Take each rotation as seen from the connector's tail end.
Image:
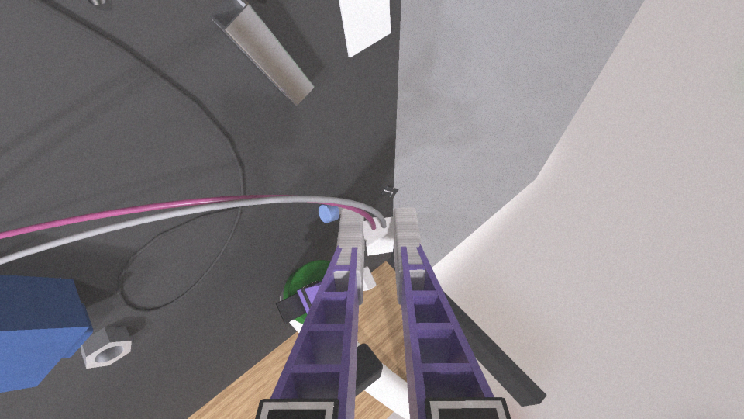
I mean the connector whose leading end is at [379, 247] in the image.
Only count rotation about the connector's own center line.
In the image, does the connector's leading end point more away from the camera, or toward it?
away
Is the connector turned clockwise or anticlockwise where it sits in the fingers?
anticlockwise
